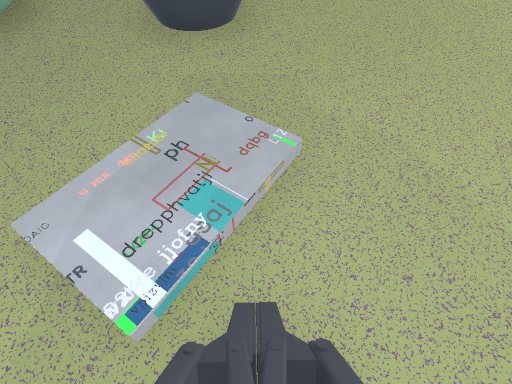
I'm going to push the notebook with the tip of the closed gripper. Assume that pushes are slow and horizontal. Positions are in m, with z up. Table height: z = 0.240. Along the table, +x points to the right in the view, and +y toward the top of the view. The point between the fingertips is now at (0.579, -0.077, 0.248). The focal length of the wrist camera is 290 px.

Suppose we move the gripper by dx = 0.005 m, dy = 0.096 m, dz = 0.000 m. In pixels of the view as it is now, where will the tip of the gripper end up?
(263, 155)

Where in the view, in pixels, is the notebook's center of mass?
(175, 183)

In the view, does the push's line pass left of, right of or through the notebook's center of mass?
Right of it

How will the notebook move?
It slides, and turns counterclockwise by about 15° (seen from above).

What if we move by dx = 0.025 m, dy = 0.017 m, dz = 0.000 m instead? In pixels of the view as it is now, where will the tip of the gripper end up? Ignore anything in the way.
(309, 278)

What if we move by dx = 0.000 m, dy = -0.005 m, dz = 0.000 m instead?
(255, 329)
